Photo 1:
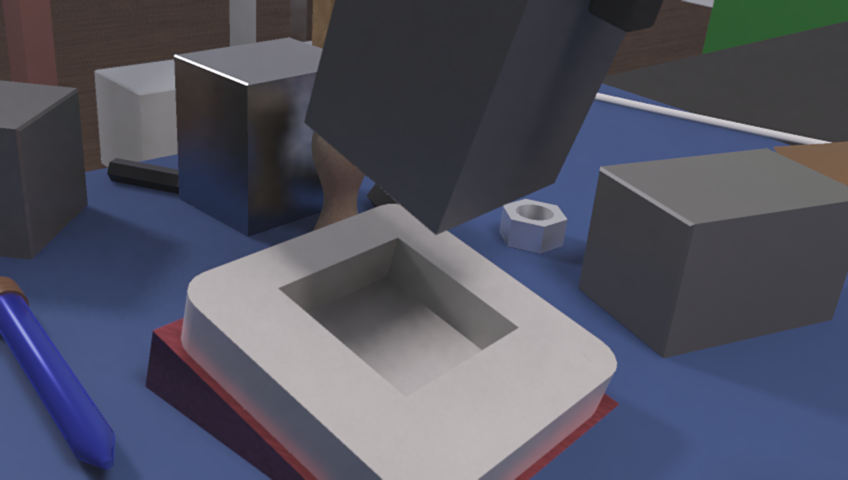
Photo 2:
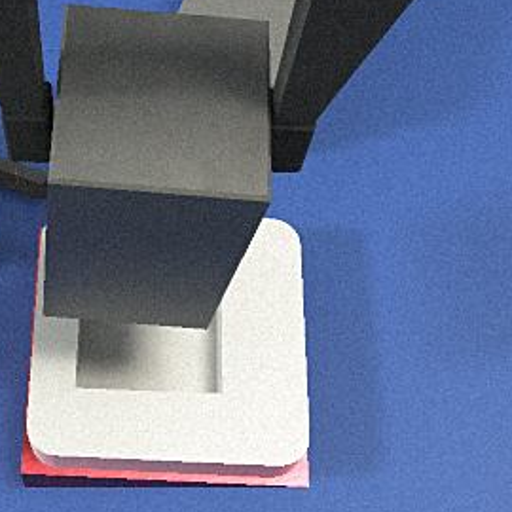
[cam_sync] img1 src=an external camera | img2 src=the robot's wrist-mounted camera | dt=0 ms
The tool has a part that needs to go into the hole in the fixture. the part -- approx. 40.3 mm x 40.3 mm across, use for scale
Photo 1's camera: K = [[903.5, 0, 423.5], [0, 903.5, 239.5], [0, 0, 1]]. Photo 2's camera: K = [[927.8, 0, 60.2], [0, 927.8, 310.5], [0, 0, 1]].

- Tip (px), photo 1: (431, 156)
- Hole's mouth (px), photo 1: (401, 308)
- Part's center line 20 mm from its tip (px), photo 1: (460, 78)
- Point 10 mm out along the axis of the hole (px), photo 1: (411, 274)
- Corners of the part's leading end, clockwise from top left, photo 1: (308, 126), (429, 93), (548, 184), (434, 234)
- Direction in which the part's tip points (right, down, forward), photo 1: [-0.29, 0.75, 0.60]
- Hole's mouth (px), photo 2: (149, 323)
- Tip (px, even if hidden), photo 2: (128, 250)
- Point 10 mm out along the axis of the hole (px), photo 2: (151, 309)
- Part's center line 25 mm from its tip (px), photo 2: (139, 202)
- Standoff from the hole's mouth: 36 mm
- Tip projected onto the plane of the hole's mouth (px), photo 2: (126, 307)
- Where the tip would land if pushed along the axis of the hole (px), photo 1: (393, 285)

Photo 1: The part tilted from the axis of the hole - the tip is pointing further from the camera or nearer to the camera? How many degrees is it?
4° further

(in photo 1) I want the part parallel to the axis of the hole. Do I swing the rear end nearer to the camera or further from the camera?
Further

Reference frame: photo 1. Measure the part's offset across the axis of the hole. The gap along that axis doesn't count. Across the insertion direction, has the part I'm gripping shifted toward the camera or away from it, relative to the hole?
It has shifted away from the camera.

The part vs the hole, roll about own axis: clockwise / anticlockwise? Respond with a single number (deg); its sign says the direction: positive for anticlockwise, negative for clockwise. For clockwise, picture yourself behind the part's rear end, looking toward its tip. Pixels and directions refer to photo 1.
-1

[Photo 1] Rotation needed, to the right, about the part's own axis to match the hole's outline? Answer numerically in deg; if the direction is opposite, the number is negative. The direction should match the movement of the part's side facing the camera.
1

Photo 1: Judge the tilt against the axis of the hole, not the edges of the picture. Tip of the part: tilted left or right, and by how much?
Left by 3°

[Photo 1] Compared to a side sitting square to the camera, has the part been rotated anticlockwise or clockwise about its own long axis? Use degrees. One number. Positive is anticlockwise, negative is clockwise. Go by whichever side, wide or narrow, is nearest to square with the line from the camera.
-33
